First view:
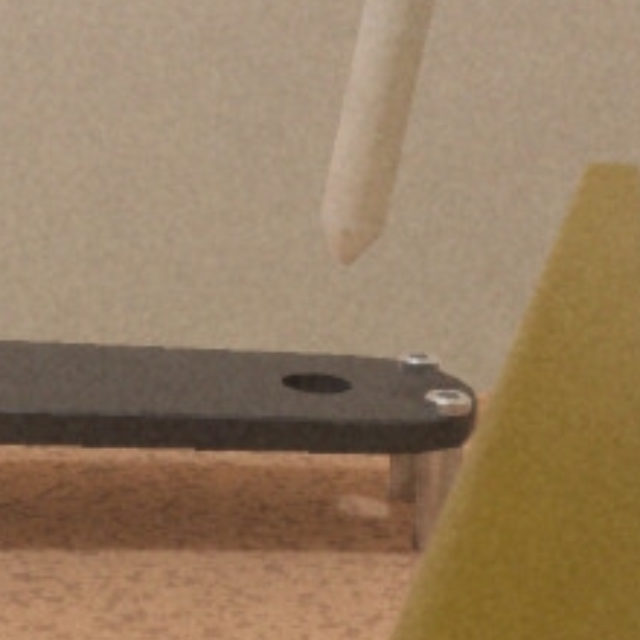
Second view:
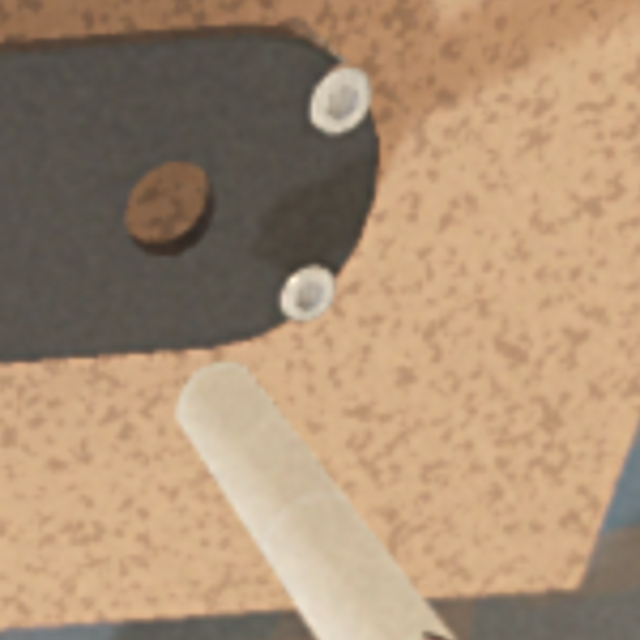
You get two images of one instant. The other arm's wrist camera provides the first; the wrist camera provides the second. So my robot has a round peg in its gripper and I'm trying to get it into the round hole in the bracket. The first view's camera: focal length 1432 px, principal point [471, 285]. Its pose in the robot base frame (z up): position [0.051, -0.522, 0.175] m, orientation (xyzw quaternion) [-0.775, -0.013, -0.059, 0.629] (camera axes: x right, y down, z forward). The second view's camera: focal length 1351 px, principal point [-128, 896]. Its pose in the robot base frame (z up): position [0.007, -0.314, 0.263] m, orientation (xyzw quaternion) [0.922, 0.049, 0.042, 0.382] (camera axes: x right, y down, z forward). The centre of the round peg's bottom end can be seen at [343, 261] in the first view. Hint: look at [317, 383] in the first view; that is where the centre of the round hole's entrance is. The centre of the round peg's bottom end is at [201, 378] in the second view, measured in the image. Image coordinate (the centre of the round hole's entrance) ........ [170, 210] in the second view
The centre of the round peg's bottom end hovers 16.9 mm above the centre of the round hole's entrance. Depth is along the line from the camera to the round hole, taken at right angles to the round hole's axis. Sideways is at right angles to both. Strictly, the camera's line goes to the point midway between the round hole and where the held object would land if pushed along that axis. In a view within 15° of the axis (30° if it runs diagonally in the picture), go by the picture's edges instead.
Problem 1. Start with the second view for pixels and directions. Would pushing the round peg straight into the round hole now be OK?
Not yet. Tilt the round peg's tail end 5° left and 5° closer to the camera, pivoting on its tip. Move the round peg 4.3 mm right and 7.8 mm closer to the camera. Then guide it straight in.
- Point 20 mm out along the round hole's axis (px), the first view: [331, 220]
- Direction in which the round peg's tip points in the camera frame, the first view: [-0.23, 0.95, 0.20]
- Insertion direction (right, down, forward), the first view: [-0.11, 0.97, 0.20]
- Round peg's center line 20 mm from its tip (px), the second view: [279, 491]
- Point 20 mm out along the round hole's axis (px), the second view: [216, 292]
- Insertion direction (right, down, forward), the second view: [-0.04, -0.71, 0.70]
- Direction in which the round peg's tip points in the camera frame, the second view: [-0.16, -0.72, 0.68]
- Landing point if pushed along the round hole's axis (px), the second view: [165, 304]
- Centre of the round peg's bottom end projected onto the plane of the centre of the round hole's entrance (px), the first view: [330, 405]
